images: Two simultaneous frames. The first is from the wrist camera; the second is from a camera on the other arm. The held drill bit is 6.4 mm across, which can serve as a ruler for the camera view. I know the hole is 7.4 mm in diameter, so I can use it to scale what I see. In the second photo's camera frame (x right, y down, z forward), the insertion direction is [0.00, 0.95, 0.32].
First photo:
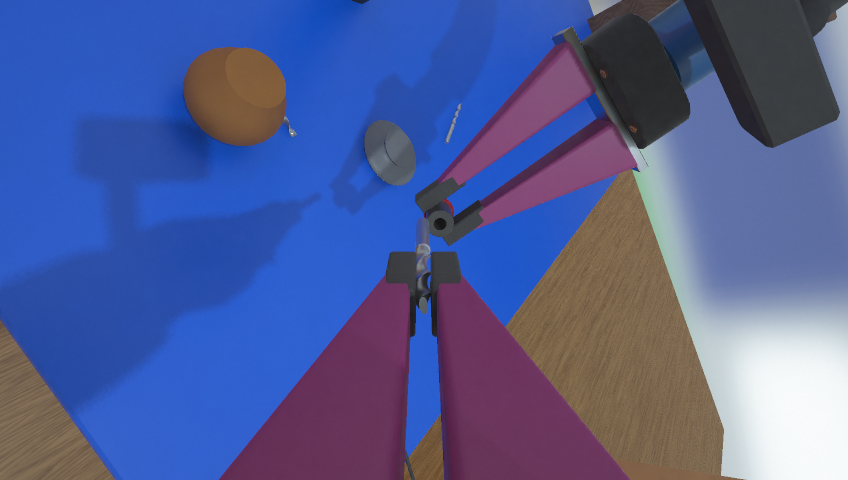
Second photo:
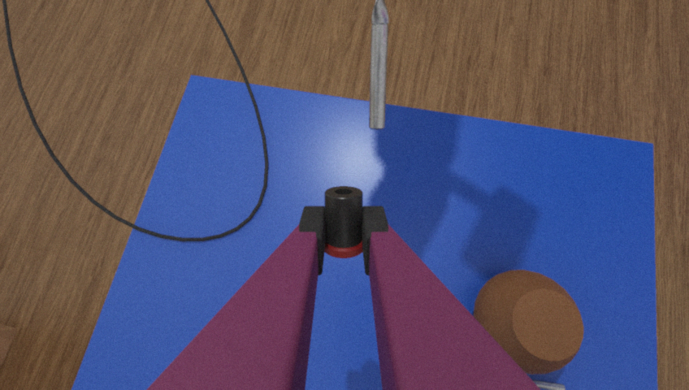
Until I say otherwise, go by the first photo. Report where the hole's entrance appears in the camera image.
[440, 224]
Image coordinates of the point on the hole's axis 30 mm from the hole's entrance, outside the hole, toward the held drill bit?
[442, 242]
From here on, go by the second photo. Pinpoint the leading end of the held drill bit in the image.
[376, 128]
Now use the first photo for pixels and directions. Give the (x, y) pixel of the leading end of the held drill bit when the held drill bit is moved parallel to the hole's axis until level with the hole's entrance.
[422, 208]
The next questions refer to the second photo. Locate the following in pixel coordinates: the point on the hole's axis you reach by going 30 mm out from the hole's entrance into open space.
[343, 119]
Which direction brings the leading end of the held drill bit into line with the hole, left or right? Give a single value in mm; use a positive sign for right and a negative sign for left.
-13.2
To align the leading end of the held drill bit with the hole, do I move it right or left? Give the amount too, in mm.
Left, 13.2 mm
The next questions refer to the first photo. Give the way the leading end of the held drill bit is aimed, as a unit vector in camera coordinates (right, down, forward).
[0.00, -0.34, 0.94]
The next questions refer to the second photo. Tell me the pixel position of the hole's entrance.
[343, 191]
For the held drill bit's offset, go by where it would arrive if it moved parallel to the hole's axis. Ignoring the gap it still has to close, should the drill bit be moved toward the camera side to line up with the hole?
Yes
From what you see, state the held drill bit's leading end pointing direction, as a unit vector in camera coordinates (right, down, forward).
[0.00, 0.94, 0.33]
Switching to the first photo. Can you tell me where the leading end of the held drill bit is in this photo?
[422, 223]
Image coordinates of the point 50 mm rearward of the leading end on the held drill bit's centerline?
[423, 261]
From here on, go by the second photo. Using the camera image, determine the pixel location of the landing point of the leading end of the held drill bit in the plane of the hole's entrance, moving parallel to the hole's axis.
[374, 189]
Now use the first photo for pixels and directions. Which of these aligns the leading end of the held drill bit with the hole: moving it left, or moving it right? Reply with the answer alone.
Right
